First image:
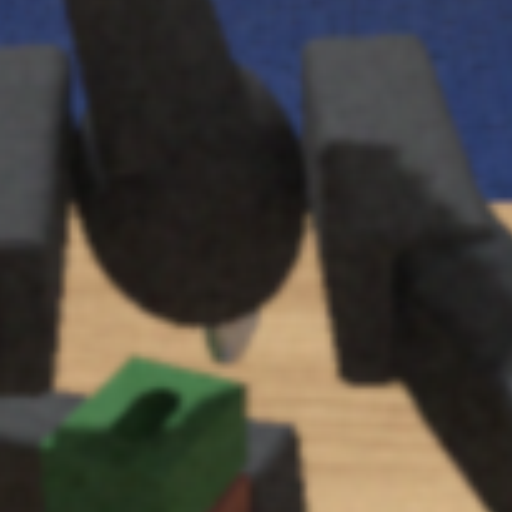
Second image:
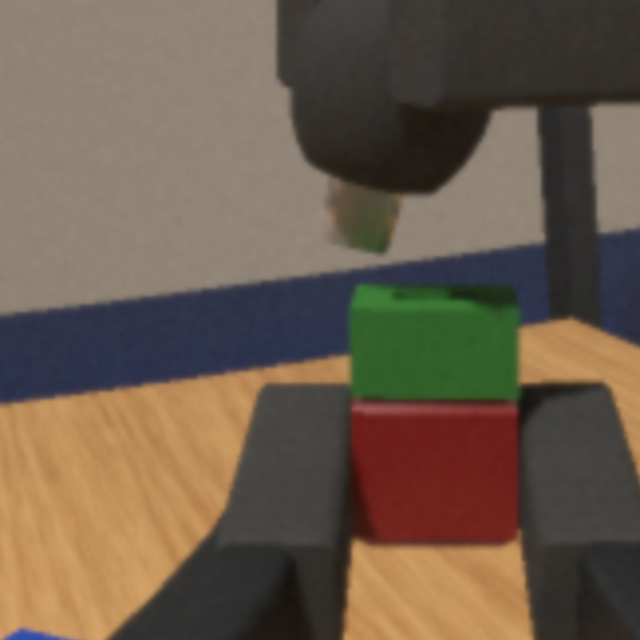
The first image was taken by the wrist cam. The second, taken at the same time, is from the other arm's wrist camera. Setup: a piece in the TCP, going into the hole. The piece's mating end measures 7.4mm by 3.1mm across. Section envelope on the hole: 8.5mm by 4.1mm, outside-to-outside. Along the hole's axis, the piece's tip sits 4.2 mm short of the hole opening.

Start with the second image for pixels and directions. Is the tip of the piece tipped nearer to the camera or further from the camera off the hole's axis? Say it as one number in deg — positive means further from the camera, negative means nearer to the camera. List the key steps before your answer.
If it were straight, the piece would be seen about 80° from end-on
It's seen about 73° from end-on
Its tail end leans 80 - 73 = 7° nearer to the camera, so its tip points further from the camera
Answer: 7
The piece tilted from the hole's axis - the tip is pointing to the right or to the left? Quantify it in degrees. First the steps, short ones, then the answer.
Tip at (351, 244)
10 mm back along its center line: (377, 147)
If it were straight, that would be at (351, 142)
The difference has a component of 26.2 px to the right
At about 10.36 px/mm, that's 26.2 / 10.36 = 2.5 mm
Its tail end leans asin(2.5 / 10) = 14° that way, so its tip points to the left
Answer: left, 14 deg
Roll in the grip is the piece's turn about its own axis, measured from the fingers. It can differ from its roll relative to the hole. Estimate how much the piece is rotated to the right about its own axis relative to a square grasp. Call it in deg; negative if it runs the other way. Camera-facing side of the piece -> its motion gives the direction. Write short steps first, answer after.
Across its tip, its midline runs from (315, 235) to (388, 252)
Square in the fingers, that would run from (317, 240) to (385, 248)
So it's rolled about 20° to the left
Answer: -20
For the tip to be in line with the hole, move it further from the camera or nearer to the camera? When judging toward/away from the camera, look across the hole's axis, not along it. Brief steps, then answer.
The second image: tip at (351, 244), hole at (435, 296)
The first image: tip at (236, 336), hole at (147, 414)
Let g be the gap along the axis, d the offset away from the second image's camera, and s the offset to the right in the second image
s ≈ -8.0 mm
In the second image it looks 5.1 mm out along the axis: 0.98 g + 0.22 d + 0.01 s = 5.1
In the first image it looks 7.7 mm across the axis (right is positive): 0.89 d - 0.45 s = 7.7
Solving: g = 4.3 mm, d = 4.6 mm
Answer: nearer
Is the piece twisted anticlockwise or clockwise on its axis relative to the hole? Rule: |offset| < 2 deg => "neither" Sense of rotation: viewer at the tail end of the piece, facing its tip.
anticlockwise
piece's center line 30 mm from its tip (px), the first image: (152, 56)
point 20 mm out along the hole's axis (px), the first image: (139, 206)
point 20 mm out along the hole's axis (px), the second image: (435, 85)
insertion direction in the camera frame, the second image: [0.00, 1.00, 0.09]
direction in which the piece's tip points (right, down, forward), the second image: [-0.26, 0.95, 0.19]
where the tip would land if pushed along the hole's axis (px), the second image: (352, 286)
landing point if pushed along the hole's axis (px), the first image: (236, 377)
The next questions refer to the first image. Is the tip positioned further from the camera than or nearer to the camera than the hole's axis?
further
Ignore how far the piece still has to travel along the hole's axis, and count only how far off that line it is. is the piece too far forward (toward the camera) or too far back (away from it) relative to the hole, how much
too far back, 5.3 mm
